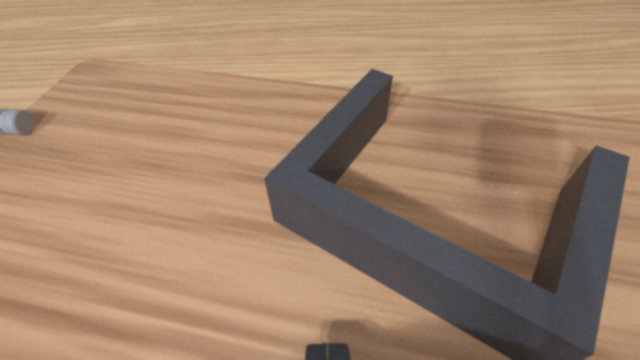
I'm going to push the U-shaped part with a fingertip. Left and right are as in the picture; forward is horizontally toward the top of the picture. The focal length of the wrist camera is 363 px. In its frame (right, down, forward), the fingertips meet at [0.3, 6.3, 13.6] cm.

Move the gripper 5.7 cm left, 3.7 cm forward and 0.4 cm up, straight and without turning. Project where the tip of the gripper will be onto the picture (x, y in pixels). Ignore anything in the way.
[196, 256]

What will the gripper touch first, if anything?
Nothing

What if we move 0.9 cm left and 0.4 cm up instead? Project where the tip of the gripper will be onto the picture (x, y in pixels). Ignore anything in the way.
[302, 345]
